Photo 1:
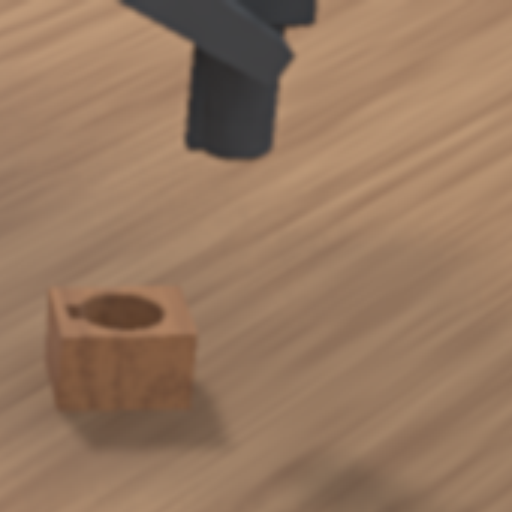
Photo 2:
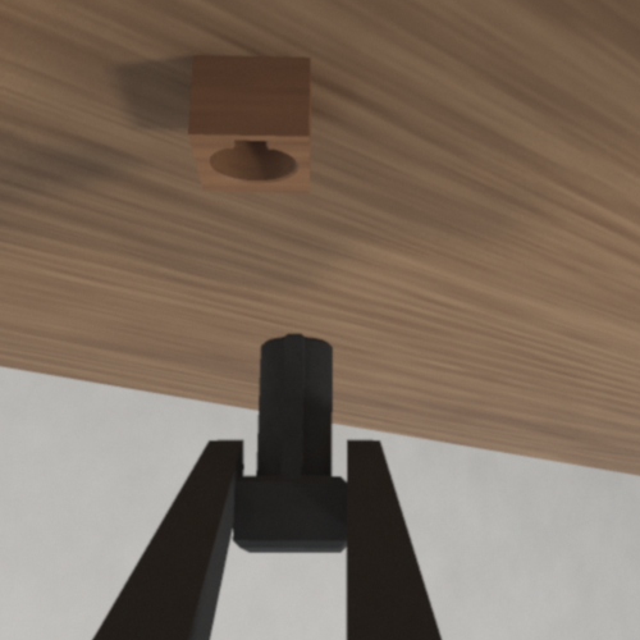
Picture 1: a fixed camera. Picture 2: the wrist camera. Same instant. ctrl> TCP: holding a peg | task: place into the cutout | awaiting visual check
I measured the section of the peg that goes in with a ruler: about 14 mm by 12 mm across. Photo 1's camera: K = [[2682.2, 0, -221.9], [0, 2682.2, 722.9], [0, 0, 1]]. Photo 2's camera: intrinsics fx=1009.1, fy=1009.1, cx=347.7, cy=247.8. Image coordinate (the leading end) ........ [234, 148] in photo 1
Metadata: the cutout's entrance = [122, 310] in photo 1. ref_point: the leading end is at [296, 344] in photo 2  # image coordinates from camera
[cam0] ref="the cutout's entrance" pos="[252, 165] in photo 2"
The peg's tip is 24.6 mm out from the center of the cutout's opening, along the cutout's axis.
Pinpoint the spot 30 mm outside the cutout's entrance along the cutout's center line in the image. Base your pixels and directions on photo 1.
[136, 135]

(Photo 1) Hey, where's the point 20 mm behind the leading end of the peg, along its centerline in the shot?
[247, 26]

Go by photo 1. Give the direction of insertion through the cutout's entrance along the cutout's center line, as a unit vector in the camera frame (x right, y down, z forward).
[0.00, 0.82, 0.57]

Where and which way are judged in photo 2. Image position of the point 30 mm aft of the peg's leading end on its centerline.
[292, 531]

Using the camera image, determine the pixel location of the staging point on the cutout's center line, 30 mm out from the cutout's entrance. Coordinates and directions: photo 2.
[245, 350]

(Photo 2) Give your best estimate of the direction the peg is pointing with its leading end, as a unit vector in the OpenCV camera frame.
[0.00, -0.94, 0.33]

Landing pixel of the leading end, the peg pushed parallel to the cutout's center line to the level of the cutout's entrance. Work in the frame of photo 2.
[299, 206]

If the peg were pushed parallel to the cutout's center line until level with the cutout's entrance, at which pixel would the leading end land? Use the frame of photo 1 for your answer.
[220, 289]

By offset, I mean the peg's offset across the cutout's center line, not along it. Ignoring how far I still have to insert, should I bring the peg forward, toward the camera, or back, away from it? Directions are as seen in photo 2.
I should bring it forward.

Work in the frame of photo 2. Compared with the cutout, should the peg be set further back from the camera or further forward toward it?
Further forward

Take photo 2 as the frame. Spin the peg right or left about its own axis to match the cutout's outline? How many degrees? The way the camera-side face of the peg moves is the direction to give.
right, 2°

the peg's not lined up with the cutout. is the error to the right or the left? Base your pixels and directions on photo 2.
to the right

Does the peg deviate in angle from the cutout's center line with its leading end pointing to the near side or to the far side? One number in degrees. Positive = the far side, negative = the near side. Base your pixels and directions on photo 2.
0

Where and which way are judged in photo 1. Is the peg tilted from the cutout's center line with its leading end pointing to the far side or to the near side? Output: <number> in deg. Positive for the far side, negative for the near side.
0
